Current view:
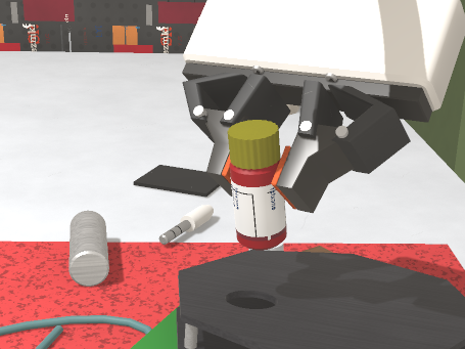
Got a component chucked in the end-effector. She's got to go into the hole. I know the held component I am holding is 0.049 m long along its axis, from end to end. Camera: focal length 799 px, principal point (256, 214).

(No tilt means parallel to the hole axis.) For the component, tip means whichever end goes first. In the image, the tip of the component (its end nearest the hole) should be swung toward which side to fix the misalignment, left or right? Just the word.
left

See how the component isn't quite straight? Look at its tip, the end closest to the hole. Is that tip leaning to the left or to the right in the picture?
Right

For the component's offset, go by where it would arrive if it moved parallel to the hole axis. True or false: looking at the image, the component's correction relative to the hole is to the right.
False

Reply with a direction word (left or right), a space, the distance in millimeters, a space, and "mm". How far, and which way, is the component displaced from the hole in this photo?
right 2.5 mm

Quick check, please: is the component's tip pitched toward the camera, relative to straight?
No

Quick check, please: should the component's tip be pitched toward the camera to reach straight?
Yes

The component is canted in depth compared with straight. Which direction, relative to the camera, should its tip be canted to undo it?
Toward the camera

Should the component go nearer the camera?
Yes

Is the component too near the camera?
No
